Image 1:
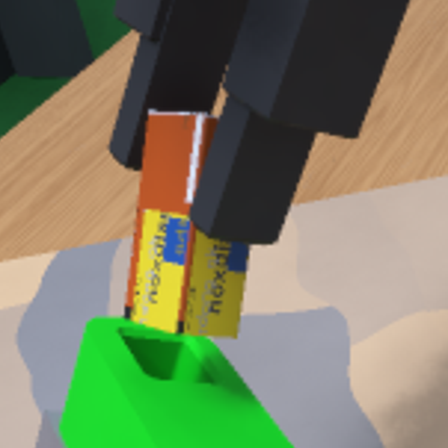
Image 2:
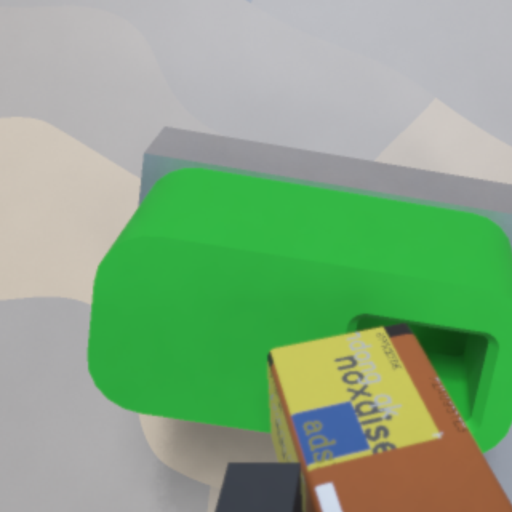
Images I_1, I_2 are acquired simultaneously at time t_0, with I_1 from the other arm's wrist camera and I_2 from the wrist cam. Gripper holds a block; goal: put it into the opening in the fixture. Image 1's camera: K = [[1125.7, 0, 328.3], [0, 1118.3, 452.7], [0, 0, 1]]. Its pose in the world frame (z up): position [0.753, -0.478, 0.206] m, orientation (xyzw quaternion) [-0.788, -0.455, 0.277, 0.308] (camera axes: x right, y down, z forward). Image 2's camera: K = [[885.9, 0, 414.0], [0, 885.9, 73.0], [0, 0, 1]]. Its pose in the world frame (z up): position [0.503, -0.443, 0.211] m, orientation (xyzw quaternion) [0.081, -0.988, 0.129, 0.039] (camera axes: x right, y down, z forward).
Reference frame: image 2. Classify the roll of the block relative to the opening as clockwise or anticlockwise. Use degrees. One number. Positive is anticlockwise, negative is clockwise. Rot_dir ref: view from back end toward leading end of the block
10
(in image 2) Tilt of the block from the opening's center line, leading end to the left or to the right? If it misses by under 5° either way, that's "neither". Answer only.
Left
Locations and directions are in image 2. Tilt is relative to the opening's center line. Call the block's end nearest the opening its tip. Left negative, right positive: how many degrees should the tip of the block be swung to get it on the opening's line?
19°
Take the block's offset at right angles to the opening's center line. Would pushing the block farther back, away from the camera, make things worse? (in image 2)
No
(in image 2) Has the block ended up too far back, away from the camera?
No
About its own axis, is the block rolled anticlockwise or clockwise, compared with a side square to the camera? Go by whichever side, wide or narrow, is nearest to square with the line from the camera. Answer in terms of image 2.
Clockwise
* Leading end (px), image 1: [180, 328]
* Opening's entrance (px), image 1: [170, 355]
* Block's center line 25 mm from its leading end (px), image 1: [192, 236]
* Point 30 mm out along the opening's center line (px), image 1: [198, 261]
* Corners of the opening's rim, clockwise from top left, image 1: [121, 329], [187, 336], [220, 381], [151, 375]
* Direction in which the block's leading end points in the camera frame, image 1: [-0.15, 0.97, 0.19]
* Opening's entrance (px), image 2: [415, 376]
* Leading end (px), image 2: [341, 382]
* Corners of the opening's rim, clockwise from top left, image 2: [358, 321], [491, 342], [470, 429], [341, 409]
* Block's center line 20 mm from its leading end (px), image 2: [372, 457]
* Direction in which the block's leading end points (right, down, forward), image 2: [-0.33, -0.31, 0.89]
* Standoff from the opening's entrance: 16.2 mm
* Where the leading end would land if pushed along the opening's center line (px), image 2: [347, 333]
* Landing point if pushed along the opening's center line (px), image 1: [164, 379]
